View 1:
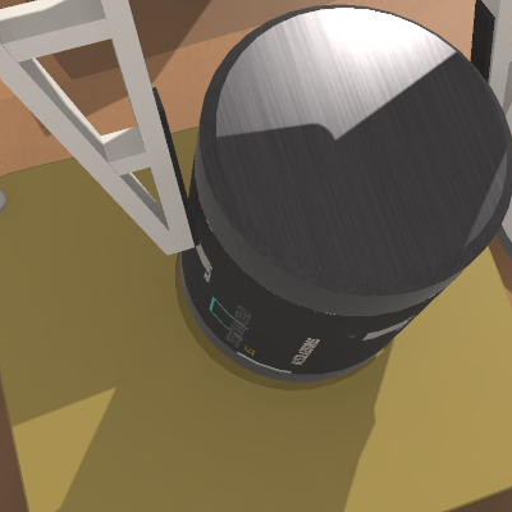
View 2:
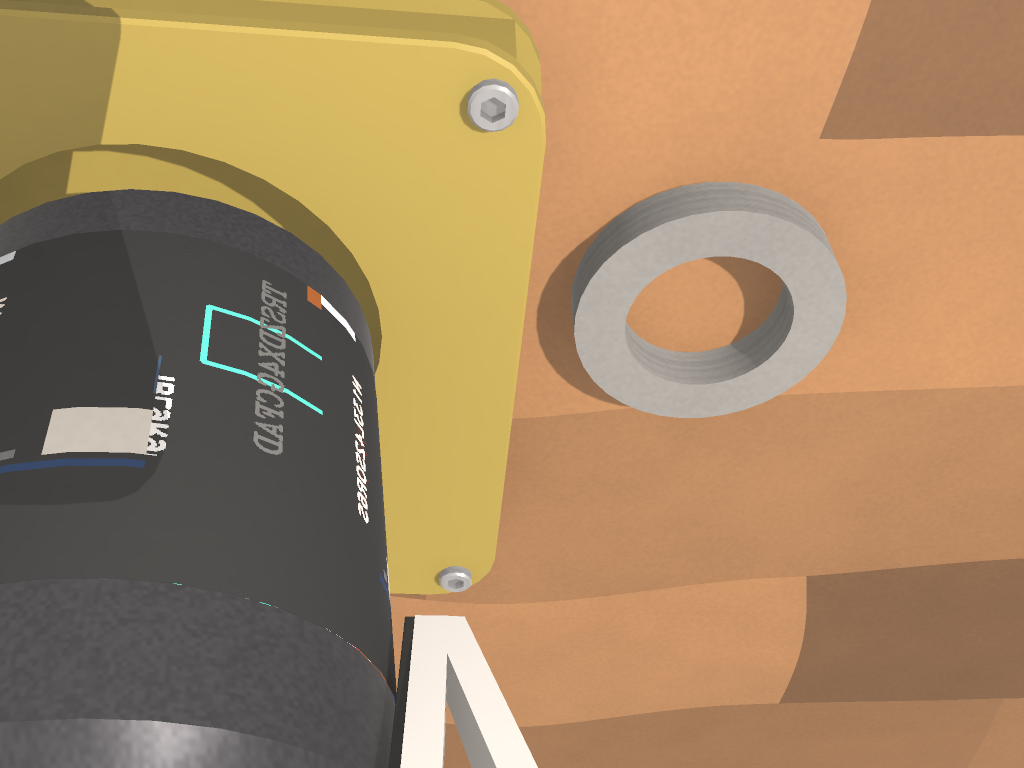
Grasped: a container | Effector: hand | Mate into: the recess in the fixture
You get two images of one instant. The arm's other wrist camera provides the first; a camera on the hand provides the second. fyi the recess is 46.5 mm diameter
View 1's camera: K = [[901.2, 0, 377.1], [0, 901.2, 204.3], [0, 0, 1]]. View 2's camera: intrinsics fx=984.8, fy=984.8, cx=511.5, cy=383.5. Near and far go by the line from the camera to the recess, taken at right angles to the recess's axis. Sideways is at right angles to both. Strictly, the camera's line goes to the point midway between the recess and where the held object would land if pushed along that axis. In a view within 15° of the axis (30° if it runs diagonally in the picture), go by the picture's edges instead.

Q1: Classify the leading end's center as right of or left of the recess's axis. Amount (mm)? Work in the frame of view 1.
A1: 0.3 mm right
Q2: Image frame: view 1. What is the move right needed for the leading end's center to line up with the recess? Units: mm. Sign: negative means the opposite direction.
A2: -0.3
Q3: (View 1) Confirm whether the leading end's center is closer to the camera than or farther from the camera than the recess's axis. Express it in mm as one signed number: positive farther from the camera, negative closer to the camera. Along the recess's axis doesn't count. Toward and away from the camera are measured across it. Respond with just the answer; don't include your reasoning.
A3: -0.5
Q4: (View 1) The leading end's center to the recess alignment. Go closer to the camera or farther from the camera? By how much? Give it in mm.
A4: 0.5 mm farther
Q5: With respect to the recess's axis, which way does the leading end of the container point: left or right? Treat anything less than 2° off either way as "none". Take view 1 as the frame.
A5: Left
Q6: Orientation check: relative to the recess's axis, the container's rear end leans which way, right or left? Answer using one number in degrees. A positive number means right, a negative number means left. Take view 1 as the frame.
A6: 6
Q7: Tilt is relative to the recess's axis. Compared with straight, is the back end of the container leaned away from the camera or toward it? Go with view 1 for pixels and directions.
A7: Away from the camera
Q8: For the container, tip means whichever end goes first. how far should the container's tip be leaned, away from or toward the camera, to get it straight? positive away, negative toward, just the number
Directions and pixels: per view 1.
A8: +3°
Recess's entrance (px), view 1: [295, 271]
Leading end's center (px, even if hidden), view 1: [297, 268]
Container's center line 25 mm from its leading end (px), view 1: [322, 221]
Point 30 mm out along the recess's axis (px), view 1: [303, 220]
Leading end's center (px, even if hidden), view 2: [169, 351]
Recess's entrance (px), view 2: [175, 326]
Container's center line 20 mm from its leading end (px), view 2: [148, 490]
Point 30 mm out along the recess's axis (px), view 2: [100, 540]
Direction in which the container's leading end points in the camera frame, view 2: [-0.14, -0.69, 0.71]
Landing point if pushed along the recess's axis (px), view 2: [176, 330]
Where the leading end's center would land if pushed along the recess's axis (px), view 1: [296, 274]
